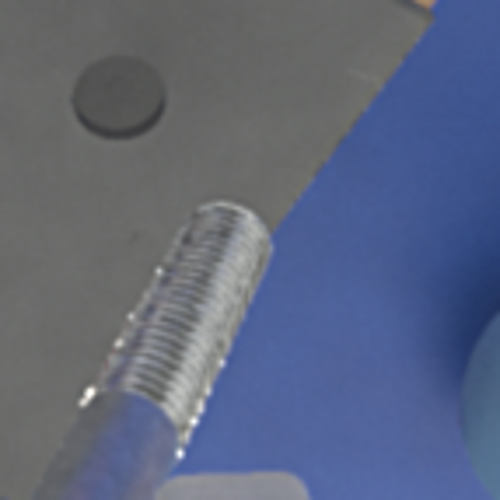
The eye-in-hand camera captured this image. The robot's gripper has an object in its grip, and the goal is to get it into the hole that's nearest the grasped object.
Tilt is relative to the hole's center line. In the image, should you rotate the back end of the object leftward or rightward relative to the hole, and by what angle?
Rightward, 21°

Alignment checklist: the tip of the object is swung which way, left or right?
right

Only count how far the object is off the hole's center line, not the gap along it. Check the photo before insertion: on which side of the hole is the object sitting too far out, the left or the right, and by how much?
The right, 5 mm

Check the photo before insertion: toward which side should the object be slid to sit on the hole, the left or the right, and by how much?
The left, 5 mm

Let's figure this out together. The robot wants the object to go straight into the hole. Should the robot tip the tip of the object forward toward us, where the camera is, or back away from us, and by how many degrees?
Forward toward us, 5 degrees.

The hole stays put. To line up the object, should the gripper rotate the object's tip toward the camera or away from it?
Rotate the tip 5° toward the camera.

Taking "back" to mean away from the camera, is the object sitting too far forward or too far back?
too far back
